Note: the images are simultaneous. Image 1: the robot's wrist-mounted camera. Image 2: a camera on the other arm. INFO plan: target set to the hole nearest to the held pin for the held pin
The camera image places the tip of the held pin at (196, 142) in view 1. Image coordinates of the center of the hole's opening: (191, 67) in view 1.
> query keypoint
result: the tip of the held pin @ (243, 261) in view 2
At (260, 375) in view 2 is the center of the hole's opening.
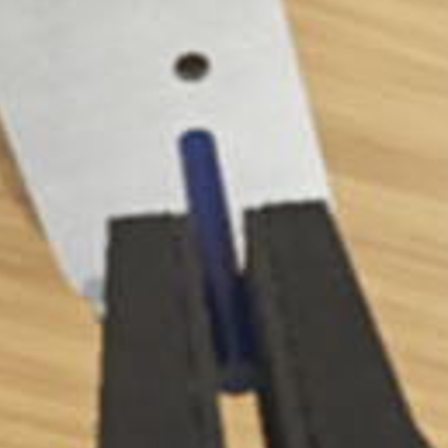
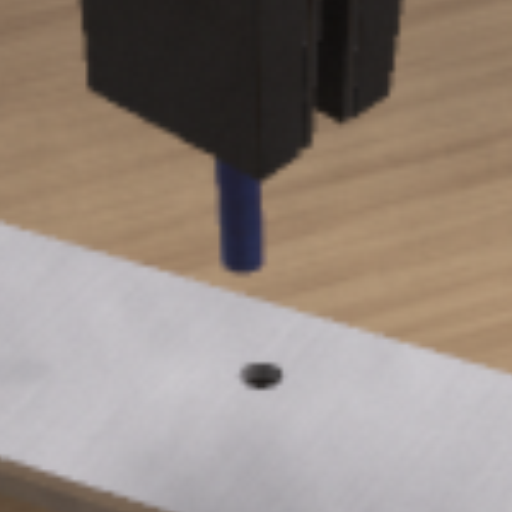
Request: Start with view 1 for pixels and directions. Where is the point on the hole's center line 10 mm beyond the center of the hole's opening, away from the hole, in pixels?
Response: (202, 125)
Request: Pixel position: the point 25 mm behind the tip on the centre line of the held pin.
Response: (230, 339)
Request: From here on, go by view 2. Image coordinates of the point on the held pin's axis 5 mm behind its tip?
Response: (240, 214)
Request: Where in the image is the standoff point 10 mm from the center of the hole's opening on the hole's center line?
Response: (256, 288)
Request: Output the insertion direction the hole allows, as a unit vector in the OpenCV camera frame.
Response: [-0.03, 0.69, 0.72]
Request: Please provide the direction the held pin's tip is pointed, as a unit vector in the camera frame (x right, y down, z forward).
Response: [-0.03, 0.69, 0.72]
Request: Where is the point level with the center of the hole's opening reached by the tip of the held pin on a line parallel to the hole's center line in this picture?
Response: (250, 378)
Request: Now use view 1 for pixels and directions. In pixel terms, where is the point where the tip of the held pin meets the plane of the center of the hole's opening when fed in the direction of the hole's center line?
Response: (182, 64)
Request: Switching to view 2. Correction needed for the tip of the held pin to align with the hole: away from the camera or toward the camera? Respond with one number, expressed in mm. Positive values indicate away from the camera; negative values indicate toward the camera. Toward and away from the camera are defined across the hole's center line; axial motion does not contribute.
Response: +0.3
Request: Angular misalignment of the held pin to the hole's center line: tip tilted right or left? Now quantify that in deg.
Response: 0°
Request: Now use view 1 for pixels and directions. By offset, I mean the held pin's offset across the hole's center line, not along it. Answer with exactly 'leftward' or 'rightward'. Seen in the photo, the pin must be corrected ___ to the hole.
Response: rightward
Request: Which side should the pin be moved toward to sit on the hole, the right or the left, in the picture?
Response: right
